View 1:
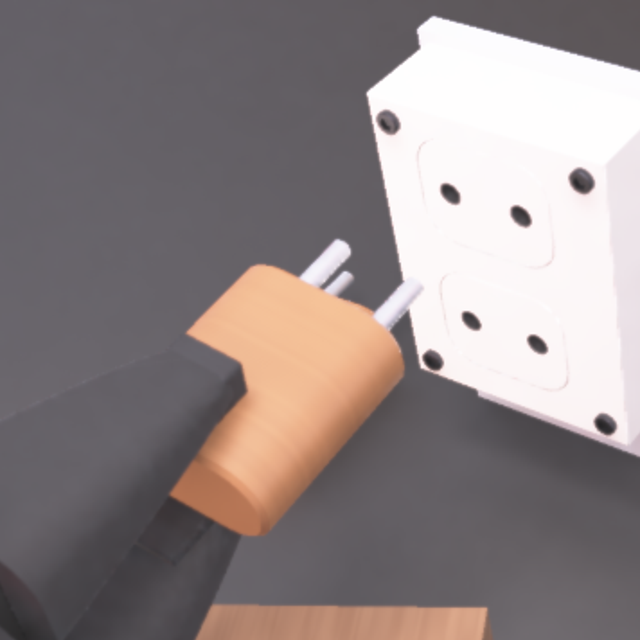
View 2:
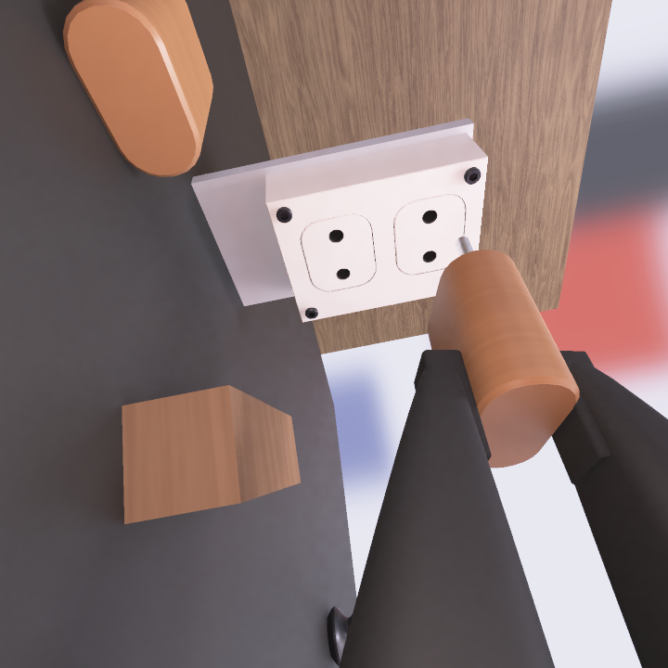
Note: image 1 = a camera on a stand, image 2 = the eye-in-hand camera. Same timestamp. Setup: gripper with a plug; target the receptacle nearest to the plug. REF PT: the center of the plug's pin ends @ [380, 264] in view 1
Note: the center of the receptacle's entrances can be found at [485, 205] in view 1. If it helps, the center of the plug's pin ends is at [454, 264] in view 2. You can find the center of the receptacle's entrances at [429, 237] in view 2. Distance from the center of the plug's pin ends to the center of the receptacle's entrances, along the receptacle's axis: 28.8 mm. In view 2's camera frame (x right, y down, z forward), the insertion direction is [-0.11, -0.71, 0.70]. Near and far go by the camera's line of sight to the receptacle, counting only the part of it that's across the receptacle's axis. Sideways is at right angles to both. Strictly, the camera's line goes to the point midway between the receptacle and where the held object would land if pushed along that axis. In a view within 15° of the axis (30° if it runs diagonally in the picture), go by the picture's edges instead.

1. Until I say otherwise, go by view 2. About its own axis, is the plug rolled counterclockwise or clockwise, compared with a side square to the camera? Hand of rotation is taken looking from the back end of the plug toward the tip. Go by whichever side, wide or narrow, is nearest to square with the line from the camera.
Clockwise

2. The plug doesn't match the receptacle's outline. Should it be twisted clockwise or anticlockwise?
anticlockwise

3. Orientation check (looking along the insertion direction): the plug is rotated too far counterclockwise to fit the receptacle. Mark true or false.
False

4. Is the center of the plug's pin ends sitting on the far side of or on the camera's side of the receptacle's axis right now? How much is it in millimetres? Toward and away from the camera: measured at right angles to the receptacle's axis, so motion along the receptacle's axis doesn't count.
Camera's side, 6 mm

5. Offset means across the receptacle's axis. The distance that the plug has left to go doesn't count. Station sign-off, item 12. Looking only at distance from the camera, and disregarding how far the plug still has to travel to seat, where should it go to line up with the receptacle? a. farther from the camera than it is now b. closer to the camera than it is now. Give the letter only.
a

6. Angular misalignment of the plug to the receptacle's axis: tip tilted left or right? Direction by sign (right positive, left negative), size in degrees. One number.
5

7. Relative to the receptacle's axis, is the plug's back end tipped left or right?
Left

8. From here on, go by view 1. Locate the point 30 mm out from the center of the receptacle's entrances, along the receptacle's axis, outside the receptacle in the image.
[404, 280]

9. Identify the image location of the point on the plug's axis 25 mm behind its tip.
[308, 341]

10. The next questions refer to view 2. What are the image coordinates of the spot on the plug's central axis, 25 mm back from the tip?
[472, 314]

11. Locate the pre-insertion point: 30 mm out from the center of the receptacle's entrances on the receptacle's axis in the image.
[452, 283]

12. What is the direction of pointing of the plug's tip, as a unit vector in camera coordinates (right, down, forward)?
[-0.01, -0.72, 0.69]

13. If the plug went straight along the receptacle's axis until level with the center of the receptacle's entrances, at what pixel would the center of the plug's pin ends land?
[431, 221]

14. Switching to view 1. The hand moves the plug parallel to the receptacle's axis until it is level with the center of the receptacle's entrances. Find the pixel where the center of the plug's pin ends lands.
[457, 193]

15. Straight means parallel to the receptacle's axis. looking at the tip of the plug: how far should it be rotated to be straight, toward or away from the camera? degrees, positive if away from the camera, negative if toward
+4°

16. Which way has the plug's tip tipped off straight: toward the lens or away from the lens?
Toward the lens, by 4°.

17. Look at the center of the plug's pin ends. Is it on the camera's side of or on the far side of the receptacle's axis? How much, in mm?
Far side, 4 mm

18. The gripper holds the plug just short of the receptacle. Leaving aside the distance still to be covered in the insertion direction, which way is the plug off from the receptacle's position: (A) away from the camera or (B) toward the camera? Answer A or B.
A
